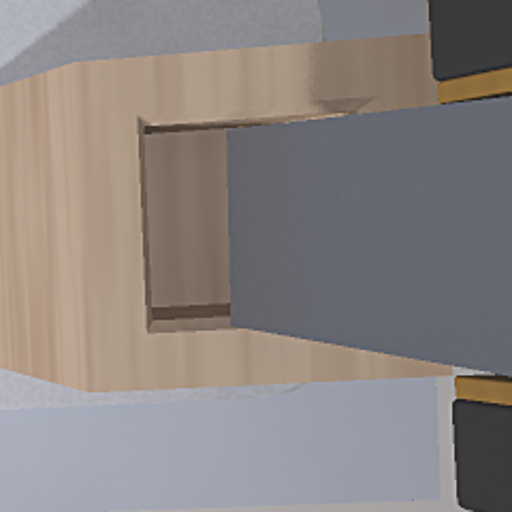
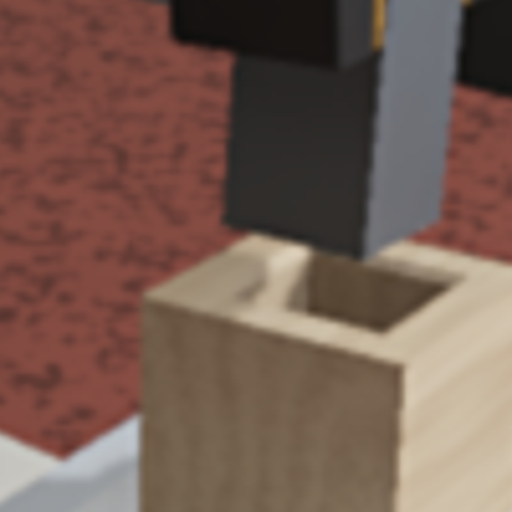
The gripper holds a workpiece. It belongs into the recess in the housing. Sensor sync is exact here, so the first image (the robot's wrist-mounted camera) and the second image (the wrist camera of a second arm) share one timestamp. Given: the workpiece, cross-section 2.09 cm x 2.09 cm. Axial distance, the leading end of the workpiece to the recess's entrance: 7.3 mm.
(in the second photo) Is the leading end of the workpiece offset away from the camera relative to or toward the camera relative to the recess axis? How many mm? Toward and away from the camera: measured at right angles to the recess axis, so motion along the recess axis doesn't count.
2 mm away
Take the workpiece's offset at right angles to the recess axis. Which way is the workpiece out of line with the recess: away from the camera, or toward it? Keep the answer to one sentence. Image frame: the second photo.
It is out of line away from the camera.
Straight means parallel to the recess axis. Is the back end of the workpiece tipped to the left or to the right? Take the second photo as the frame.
right
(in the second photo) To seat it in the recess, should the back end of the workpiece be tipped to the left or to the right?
left
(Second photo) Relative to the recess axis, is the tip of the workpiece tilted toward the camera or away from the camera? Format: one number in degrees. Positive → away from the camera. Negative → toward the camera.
-1.0
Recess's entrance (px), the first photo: (261, 216)
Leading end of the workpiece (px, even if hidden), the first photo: (334, 221)
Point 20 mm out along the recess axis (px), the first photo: (403, 212)
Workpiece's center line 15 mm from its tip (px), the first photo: (451, 223)
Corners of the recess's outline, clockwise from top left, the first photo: (150, 125), (366, 109), (373, 309), (158, 321)
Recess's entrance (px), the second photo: (342, 283)
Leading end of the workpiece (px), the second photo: (330, 225)
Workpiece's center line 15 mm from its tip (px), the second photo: (340, 114)
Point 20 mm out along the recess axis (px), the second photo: (350, 137)
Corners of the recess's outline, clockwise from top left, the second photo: (225, 290), (310, 242), (458, 277), (378, 329)
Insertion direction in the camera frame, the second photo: [-0.01, 0.94, 0.35]
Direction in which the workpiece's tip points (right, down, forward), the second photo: [-0.04, 0.94, 0.34]
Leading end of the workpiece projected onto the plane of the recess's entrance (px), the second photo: (328, 277)
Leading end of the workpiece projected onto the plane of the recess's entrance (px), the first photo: (286, 222)
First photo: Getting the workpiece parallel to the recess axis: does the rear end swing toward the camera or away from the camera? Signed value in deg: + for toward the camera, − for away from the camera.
-1.1
